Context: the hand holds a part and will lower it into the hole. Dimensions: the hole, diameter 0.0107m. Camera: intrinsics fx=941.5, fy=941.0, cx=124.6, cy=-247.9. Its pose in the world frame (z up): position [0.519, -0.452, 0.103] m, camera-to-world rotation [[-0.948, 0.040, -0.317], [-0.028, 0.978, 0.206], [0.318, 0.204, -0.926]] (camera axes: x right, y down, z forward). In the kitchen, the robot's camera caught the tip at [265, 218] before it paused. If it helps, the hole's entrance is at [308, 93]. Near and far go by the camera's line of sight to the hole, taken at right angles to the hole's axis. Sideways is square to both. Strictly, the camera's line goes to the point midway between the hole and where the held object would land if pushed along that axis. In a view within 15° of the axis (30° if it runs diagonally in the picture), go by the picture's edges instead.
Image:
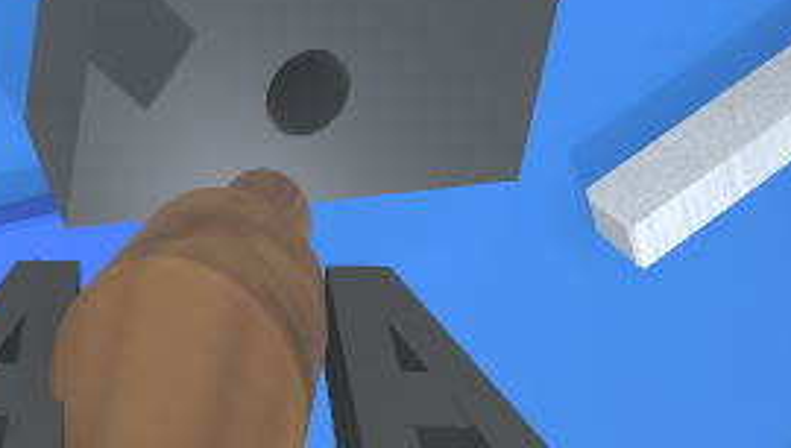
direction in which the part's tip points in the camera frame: [0.29, 0.17, 0.94]
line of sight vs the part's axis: 18°
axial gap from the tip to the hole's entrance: 0.0112 m
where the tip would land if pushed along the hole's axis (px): [219, 151]
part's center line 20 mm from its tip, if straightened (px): [381, 386]
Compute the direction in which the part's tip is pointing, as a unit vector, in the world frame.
[-0.57, 0.35, -0.74]
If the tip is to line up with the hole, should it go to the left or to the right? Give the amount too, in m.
0.0117 m right
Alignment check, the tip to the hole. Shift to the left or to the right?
right
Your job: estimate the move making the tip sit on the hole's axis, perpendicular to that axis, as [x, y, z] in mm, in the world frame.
[-10.7, -5.2, 0.0]
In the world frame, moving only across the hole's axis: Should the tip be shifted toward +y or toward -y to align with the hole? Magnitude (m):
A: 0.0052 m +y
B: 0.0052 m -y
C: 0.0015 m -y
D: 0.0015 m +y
B
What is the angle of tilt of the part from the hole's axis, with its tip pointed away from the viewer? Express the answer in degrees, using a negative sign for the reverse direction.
40
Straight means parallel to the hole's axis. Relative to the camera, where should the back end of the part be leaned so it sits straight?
Away from the camera
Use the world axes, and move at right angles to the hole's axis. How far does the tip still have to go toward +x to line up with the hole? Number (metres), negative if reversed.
-0.0107
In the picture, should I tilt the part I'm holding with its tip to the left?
Yes
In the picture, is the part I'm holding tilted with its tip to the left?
No
